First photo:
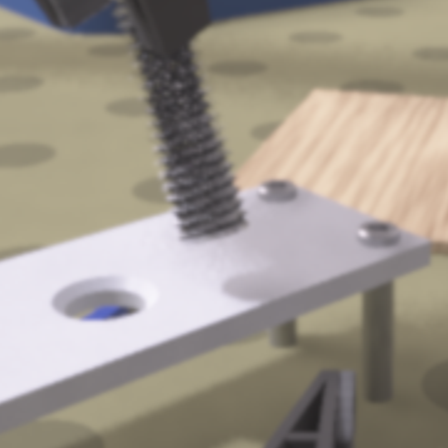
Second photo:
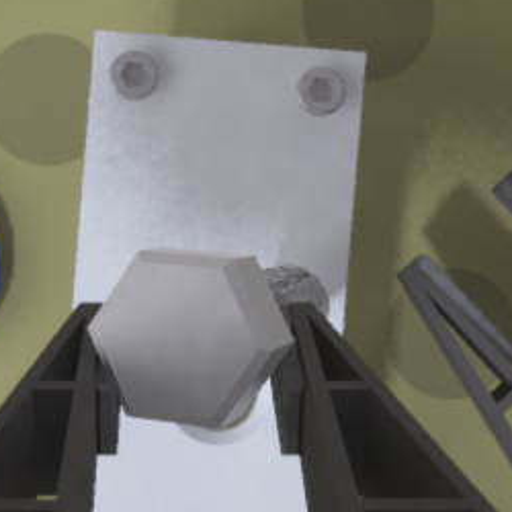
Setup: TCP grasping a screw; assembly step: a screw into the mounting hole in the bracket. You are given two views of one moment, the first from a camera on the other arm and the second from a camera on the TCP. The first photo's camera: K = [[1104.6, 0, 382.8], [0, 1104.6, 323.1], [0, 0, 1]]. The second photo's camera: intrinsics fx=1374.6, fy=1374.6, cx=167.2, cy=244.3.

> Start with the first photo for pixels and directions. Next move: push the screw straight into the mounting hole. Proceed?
No. Tilt the screw's rear end 10.7° to the right and 15.1° toward the viewer, pivoting on its tip. Move the screw 14.8 mm to the left. Then push it straight in.
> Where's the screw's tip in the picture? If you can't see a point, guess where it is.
(215, 234)
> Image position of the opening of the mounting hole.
(104, 297)
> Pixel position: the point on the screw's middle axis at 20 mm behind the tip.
(172, 81)
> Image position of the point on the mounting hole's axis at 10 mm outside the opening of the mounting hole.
(96, 226)
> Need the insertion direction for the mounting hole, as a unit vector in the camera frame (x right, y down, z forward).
[-0.01, 0.89, 0.46]
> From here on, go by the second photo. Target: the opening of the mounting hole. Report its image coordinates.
(218, 392)
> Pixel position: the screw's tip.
(292, 304)
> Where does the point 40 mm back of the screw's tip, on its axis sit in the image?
(198, 332)
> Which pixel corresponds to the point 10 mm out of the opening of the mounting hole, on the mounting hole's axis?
(221, 403)
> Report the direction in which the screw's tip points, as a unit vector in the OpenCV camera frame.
[0.31, -0.03, 0.95]
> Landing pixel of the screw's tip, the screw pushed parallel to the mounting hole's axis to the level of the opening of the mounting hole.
(286, 300)
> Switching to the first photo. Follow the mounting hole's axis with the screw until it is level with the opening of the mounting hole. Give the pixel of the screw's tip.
(218, 288)
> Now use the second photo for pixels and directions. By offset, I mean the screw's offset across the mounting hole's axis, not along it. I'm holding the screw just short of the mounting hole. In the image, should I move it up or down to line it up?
down
